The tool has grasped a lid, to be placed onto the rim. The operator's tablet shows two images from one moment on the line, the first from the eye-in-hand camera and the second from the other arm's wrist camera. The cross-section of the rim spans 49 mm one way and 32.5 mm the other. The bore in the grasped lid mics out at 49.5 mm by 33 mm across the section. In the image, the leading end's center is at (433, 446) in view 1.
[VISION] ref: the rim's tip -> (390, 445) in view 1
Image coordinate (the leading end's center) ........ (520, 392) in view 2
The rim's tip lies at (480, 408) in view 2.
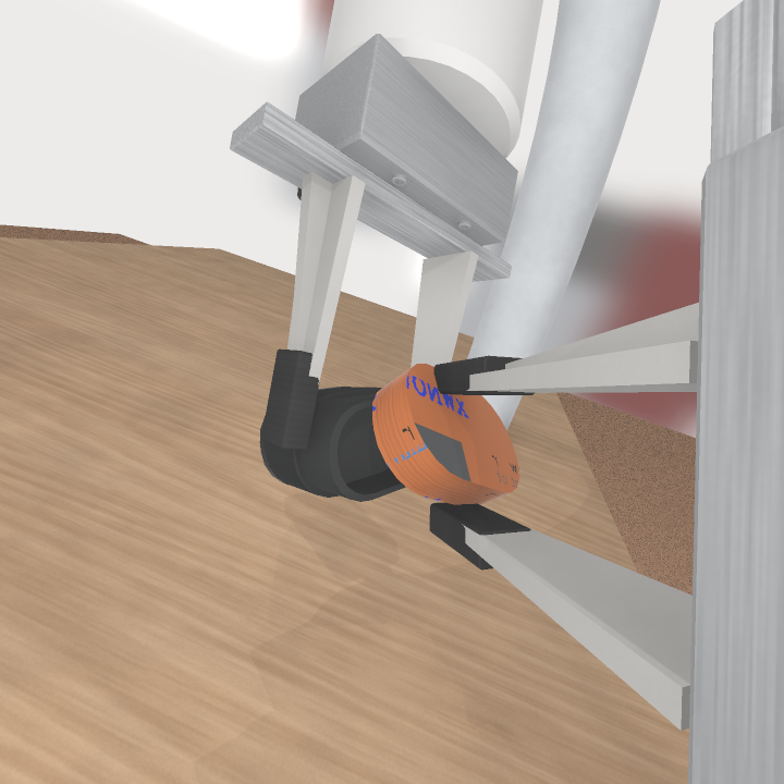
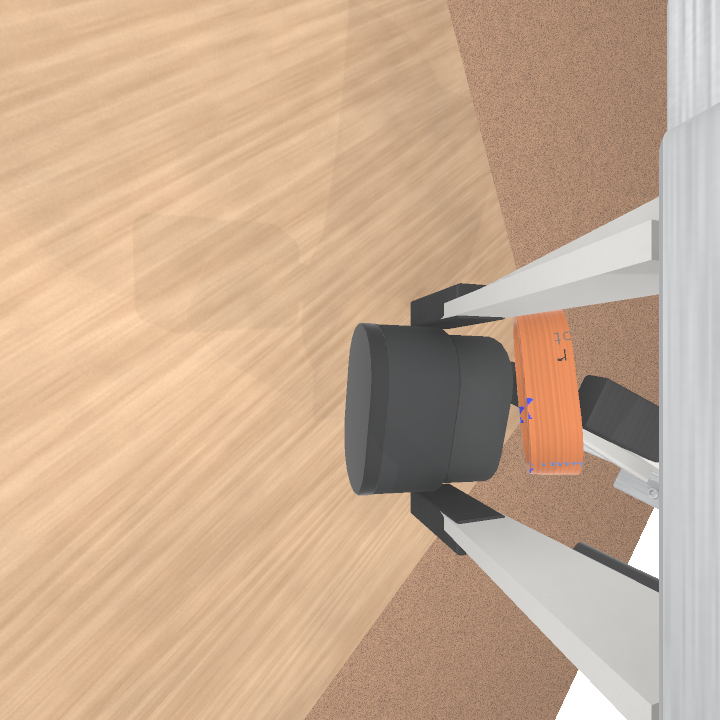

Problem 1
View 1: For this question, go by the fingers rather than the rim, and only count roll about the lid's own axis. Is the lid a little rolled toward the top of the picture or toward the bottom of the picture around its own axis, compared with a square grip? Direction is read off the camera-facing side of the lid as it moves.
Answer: Up
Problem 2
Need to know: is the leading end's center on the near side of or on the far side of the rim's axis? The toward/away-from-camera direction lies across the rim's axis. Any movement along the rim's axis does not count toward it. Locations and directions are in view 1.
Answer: Far side
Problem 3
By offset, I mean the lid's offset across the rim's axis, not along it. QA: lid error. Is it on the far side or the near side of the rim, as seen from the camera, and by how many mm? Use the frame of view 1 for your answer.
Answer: Far side, 5 mm
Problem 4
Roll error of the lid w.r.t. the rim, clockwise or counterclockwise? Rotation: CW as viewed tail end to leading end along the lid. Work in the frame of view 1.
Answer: Clockwise
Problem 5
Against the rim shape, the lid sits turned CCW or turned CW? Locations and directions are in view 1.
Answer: CW
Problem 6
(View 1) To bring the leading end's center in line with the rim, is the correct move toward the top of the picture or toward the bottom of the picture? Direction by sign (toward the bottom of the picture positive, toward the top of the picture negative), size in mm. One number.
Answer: +2
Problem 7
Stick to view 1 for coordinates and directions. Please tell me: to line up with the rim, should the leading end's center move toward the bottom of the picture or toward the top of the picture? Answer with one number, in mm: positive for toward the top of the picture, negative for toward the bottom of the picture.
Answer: -2
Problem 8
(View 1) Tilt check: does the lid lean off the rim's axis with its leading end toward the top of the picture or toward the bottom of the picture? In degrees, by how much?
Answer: 31° down
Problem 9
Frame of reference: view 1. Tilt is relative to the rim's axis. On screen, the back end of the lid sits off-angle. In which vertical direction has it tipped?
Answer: Up
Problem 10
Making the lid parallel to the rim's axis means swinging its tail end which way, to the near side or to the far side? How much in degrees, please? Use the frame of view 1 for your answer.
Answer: 5° to the near side
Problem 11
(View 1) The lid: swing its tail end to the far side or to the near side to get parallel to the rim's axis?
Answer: Near side
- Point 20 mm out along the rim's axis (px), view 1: (434, 452)
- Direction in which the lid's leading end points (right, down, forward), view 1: [-0.71, 0.47, 0.53]
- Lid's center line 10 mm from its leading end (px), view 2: (552, 390)
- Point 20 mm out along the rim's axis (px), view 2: (531, 408)
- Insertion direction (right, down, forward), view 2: [-0.98, -0.02, -0.21]
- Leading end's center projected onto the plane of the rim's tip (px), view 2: (482, 392)
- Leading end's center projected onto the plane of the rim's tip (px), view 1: (402, 442)
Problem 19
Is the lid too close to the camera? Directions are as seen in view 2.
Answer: Yes.
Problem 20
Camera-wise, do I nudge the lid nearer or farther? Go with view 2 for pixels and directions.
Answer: farther
